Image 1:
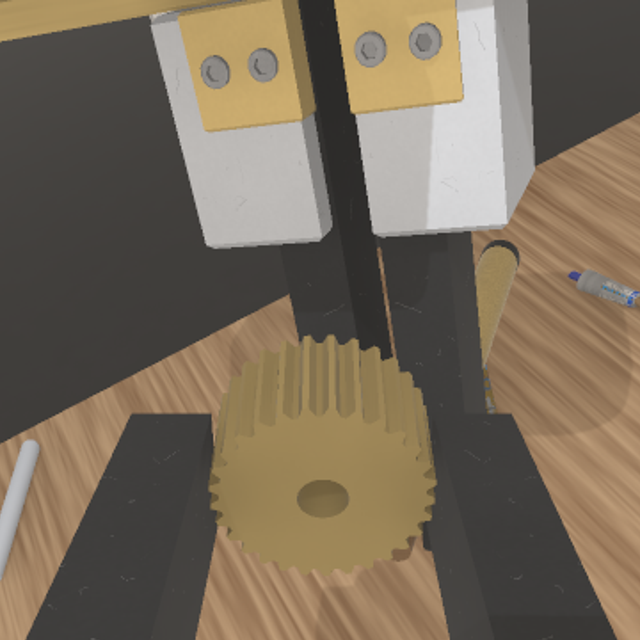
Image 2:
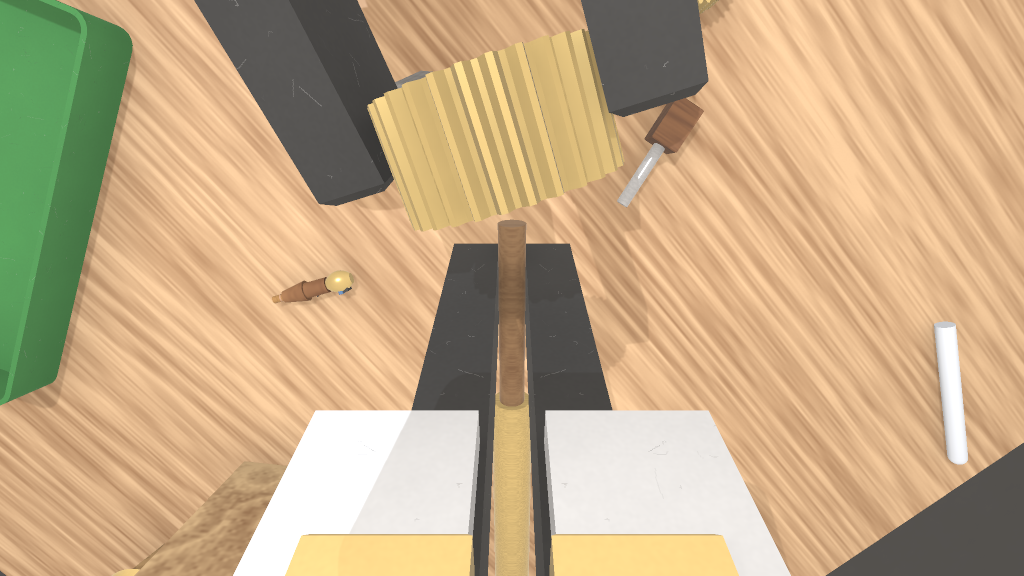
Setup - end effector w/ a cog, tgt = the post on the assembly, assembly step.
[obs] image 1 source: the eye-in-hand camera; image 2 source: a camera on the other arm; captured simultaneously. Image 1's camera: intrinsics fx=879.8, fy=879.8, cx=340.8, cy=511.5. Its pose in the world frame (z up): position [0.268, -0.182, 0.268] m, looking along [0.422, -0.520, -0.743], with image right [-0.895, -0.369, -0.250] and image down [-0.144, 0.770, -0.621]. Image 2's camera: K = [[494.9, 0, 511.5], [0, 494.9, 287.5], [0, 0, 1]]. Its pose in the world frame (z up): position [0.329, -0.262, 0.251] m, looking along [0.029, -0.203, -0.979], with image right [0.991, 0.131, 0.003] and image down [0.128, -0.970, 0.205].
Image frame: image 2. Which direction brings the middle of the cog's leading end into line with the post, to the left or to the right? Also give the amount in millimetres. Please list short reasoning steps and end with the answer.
Leading end at (516, 192), post at (512, 223)
Gap along the axis ≈ 16.1 mm
Pushed straight on, it lands at (516, 291)
Its miss has a component of 3.9 px to the right
Scale that way ≈ 4.95 px/mm
Offset = 3.9 / 4.95 = 0.8 mm
Answer: Left, 0.8 mm

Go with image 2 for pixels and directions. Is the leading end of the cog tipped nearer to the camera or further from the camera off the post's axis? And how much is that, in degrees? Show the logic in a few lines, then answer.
If it were straight, the cog would be seen about 78° from end-on
It's seen about 83° from end-on
Its tail end leans 83 - 78 = 5° further from the camera, so its leading end points nearer to the camera
Answer: Nearer, 5°

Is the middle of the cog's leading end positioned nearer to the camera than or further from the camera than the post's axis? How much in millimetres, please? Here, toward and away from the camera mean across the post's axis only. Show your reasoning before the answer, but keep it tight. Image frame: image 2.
Image 2: leading end at (516, 192), post at (512, 223)
Image 1: leading end at (322, 424), post at (394, 548)
Let g be the gap along the axis, d the offset away from image 2's camera, and s the offset to the right in image 2
s ≈ 0.8 mm
In image 2 it looks 4.5 mm out along the axis: 0.96 g + 0.26 d = 4.5
In image 1 it looks -14.6 mm out along the axis: 0.72 g + 0.63 d + 0.27 s = -14.6
Solving: g = 16.0 mm, d = -41.8 mm
Answer: Nearer, 41.8 mm

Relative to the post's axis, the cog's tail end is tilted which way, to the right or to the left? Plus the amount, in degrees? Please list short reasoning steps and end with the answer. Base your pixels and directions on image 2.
Leading end at (516, 192)
10 mm back along its center line: (495, 126)
If it were straight, that would be at (516, 123)
The difference has a component of 20.7 px to the left
At about 6.97 px/mm, that's 20.7 / 6.97 = 3.0 mm
Its tail end leans asin(3.0 / 10) = 17° that way, so its leading end points to the right
Answer: Left, 17°
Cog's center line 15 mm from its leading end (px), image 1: (323, 488)
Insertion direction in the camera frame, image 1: [0.29, -0.65, 0.70]
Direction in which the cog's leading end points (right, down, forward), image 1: [-0.02, -0.69, 0.72]
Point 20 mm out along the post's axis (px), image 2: (512, 137)
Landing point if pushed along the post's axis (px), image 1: (351, 369)
